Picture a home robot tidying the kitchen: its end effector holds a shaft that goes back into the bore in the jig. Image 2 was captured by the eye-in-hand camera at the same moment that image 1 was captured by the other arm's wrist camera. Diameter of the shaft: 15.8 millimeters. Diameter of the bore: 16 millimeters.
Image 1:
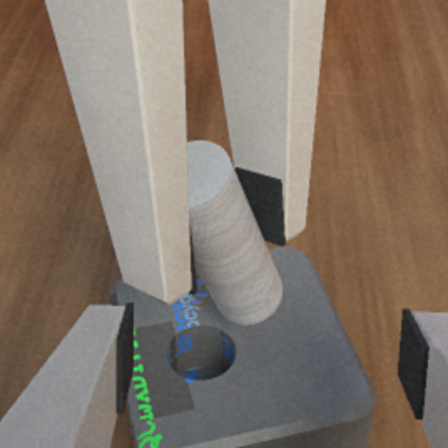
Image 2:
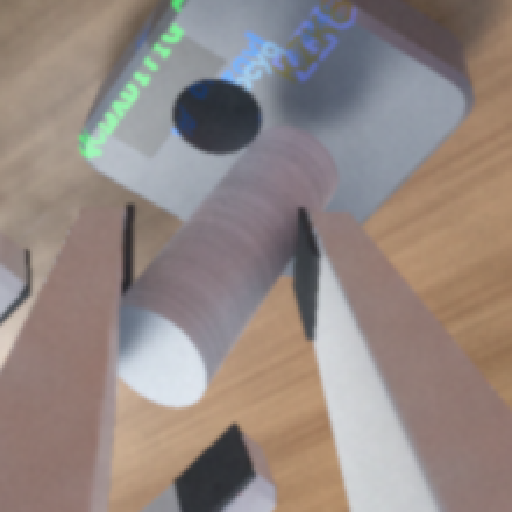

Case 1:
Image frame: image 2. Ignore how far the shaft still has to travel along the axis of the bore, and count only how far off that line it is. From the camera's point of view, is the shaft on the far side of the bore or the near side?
The far side
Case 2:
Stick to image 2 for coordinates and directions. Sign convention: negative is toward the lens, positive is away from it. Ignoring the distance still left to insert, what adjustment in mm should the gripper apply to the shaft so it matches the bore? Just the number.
-1.1
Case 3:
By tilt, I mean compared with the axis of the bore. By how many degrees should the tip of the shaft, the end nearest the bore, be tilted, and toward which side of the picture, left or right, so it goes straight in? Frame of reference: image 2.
21° to the left
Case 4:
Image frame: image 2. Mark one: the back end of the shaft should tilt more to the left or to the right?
right
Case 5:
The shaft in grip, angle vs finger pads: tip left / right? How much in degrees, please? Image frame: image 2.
Right, 29 deg
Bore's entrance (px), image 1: [201, 351]
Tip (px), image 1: [249, 293]
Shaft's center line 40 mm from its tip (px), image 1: [200, 194]
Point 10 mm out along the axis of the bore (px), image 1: [200, 322]
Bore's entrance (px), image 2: [216, 117]
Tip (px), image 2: [293, 167]
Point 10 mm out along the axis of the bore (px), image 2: [210, 150]
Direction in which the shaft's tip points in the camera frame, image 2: [0.48, -0.40, 0.78]
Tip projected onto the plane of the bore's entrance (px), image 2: [295, 132]
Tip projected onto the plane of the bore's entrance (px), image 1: [248, 323]
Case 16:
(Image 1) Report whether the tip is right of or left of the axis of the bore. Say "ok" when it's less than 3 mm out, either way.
Right
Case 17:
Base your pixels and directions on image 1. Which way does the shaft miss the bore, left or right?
right
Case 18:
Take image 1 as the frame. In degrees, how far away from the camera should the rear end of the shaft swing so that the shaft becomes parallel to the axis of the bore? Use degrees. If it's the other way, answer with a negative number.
15
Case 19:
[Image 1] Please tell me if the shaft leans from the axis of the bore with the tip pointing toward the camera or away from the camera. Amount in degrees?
Away, 15 deg
